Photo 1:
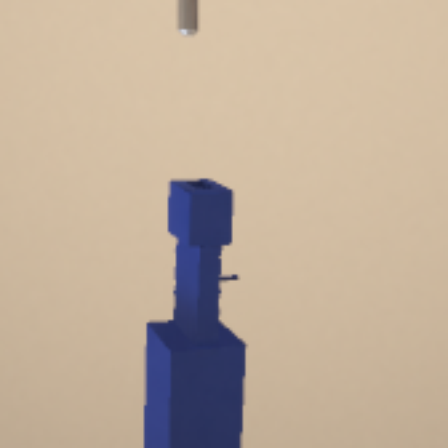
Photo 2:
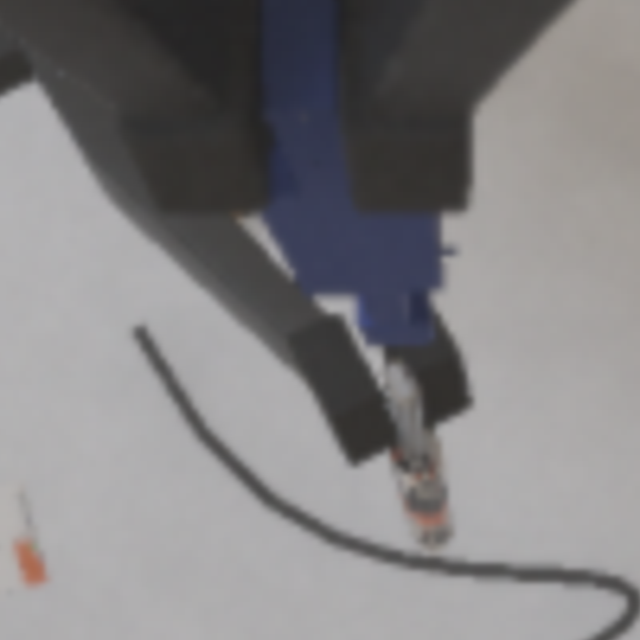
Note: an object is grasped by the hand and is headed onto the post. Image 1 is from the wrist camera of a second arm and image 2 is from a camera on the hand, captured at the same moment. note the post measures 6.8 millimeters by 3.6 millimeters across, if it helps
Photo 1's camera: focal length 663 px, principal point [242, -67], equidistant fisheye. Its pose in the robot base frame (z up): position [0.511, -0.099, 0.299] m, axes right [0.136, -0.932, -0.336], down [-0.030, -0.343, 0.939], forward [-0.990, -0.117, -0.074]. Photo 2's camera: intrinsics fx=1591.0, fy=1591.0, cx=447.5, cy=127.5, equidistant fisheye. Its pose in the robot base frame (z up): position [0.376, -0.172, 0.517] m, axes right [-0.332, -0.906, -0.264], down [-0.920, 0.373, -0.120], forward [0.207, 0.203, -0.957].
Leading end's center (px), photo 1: [200, 184]
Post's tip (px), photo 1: [187, 35]
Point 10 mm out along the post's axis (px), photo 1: [187, 90]
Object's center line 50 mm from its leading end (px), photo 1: [191, 425]
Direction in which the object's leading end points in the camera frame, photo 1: [0.05, -0.98, 0.19]
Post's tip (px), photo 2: [399, 380]
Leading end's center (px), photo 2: [397, 299]
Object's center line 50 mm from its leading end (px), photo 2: [349, 156]
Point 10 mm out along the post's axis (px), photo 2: [395, 362]
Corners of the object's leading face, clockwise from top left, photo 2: [361, 256], [429, 251], [434, 344], [365, 348]
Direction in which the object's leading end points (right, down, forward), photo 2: [0.06, 0.36, 0.93]
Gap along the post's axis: 2.70 cm
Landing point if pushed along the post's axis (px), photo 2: [407, 355]
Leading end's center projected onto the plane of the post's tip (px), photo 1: [200, 35]
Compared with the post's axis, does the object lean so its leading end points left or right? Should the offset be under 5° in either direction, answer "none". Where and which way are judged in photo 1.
none
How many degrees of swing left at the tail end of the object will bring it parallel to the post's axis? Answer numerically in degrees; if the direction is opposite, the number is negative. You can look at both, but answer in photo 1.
-3
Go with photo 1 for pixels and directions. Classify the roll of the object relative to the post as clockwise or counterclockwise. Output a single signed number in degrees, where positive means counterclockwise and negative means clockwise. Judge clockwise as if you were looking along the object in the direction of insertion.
-25
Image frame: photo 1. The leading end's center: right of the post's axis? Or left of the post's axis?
Right
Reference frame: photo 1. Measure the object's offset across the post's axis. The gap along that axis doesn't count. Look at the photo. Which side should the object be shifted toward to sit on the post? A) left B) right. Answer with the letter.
A
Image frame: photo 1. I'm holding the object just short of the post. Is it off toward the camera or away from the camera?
It's off toward the camera.
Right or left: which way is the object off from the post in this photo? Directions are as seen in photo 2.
It's off to the right.
